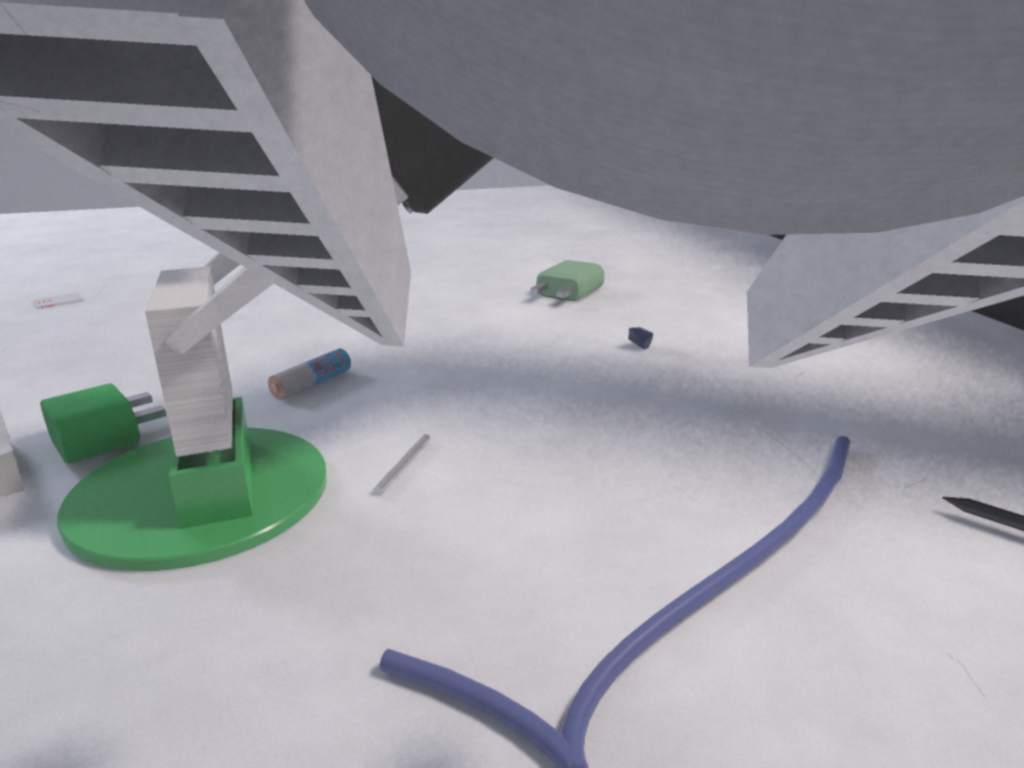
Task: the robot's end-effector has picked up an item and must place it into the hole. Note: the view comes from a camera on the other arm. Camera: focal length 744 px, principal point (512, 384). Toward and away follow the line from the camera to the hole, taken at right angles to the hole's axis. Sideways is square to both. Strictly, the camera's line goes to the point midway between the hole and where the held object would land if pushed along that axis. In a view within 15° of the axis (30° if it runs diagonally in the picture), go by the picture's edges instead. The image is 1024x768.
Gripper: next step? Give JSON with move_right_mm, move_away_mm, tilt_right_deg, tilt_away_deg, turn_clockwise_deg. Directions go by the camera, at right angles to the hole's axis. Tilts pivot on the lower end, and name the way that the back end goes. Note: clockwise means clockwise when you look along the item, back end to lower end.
{"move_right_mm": -0.1, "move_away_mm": 0.1, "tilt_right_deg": 0, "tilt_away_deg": 0, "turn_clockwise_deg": 0}
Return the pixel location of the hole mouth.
(209, 431)
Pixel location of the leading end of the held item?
(207, 420)
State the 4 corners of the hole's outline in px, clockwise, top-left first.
(186, 406), (235, 399), (235, 461), (176, 470)
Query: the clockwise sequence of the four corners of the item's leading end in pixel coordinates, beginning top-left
(186, 396), (232, 390), (231, 448), (176, 457)
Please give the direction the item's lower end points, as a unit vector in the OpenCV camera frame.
[0.02, 0.92, 0.39]
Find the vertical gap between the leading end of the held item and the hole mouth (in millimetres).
5.0 mm
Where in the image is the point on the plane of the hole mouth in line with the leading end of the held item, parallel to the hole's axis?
(209, 431)
